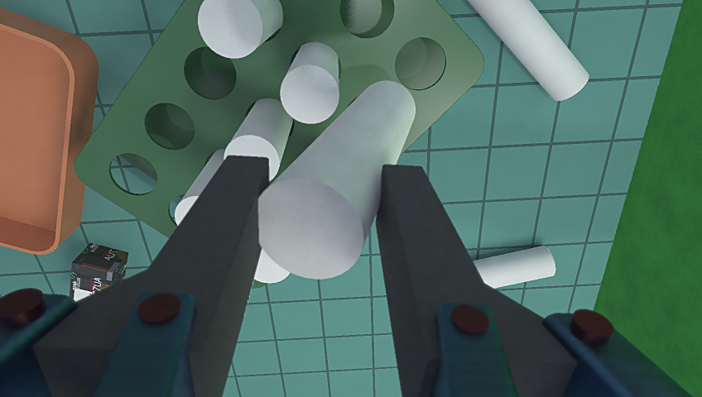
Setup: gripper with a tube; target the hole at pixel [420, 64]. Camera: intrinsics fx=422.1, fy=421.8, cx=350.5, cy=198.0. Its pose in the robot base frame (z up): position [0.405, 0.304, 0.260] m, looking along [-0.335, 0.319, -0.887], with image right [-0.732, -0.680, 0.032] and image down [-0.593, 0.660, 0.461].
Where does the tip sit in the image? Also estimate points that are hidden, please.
[386, 109]
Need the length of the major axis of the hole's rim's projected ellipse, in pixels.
55 px
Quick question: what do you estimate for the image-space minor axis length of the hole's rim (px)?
50 px
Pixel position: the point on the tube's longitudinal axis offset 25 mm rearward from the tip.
[374, 127]
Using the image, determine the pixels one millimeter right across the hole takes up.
2.0
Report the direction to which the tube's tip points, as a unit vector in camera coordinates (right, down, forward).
[0.24, -0.43, 0.87]
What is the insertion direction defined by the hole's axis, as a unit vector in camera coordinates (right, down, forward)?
[-0.03, -0.46, 0.89]
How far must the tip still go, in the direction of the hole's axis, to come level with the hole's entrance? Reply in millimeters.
Can't tell exactly from nearly end-on: about 33 to 56 mm. A look from the side would help.
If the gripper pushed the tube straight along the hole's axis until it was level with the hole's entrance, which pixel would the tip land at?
[375, 80]
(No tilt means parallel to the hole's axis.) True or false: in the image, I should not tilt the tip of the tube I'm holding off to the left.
False
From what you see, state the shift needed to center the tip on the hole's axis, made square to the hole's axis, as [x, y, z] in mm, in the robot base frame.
[-10.8, -20.6, 0.0]
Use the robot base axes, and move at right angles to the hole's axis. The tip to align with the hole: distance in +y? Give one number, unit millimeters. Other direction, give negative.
-20.6
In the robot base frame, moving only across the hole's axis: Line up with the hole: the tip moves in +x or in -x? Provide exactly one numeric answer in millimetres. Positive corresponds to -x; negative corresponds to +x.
10.8
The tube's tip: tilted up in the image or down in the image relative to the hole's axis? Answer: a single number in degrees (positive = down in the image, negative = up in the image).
1
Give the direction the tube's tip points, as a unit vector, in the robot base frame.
[-0.21, -0.17, -0.96]
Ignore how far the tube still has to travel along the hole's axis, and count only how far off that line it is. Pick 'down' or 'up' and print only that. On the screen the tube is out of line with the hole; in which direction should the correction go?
up
